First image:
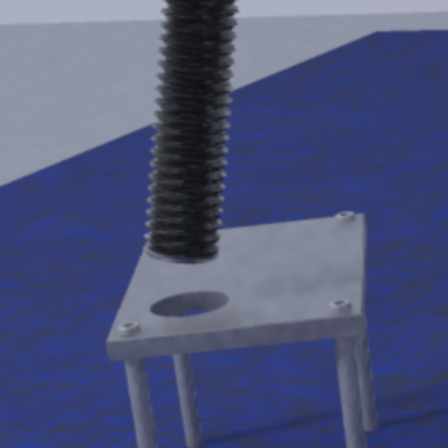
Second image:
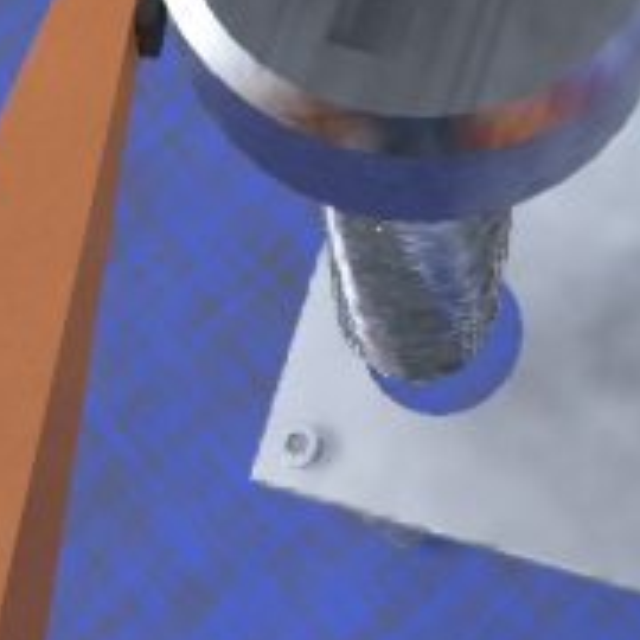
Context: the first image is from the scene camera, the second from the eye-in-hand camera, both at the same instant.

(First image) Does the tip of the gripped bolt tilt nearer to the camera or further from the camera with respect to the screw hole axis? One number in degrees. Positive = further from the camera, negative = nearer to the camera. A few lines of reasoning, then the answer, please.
If it were straight, the gripped bolt would be seen about 75° from end-on
It's seen about 76° from end-on
Its top leans 76 - 75 = 1° further from the camera, so its tip points nearer to the camera
Answer: -1
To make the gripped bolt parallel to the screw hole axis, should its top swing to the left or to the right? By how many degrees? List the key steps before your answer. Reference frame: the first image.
Tip at (181, 254)
50 mm back along its center line: (196, 60)
If it were straight, that would be at (153, 62)
The difference has a component of 42.9 px to the right
At about 4.01 px/mm, that's 42.9 / 4.01 = 10.7 mm
Its top leans asin(10.7 / 50) = 12° that way, so its tip points to the left
Answer: 12 deg left
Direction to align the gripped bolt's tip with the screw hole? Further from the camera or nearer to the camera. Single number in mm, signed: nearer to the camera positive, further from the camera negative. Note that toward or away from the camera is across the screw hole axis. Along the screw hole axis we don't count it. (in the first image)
0.0
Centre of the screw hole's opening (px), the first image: (189, 303)
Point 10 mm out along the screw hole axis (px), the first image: (184, 267)
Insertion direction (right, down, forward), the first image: [0.14, 0.93, 0.33]
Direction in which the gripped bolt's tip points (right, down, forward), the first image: [-0.07, 0.95, 0.31]
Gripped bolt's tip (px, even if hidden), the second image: (416, 303)
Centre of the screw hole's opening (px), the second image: (441, 332)
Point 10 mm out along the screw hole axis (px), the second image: (425, 311)
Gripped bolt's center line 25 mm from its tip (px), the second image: (417, 243)
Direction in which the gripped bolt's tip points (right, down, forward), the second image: [0.02, 0.45, 0.89]
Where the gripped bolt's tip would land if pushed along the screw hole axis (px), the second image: (439, 332)
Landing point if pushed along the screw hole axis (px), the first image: (188, 304)
